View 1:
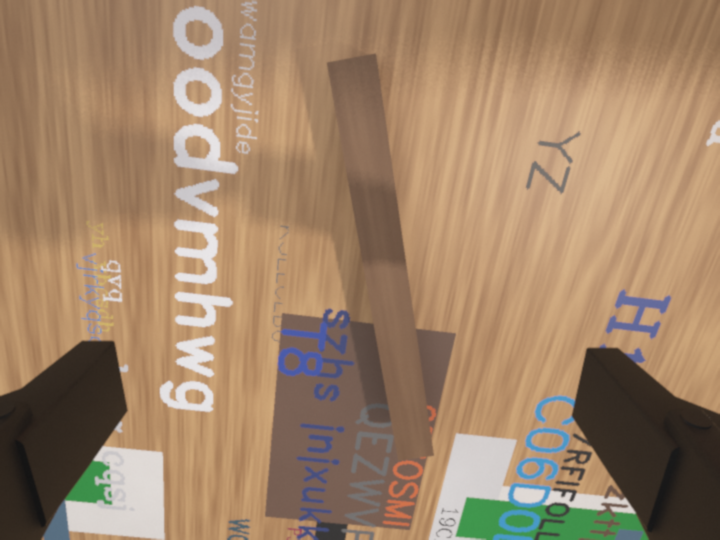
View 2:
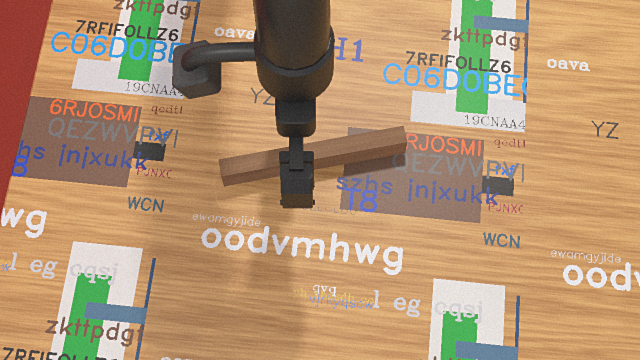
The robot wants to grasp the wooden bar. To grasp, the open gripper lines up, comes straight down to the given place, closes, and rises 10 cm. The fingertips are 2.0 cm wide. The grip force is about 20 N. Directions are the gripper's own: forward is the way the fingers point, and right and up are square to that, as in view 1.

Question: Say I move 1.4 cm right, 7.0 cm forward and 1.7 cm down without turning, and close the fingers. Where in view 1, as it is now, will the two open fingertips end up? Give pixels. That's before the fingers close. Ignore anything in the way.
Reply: [248, 308] and [527, 312]

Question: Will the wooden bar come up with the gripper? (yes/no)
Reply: no

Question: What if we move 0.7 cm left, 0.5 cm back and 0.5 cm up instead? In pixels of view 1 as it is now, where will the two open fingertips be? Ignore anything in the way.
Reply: [76, 369] and [562, 375]

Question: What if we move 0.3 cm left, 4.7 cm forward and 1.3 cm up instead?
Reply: [174, 255] and [514, 260]
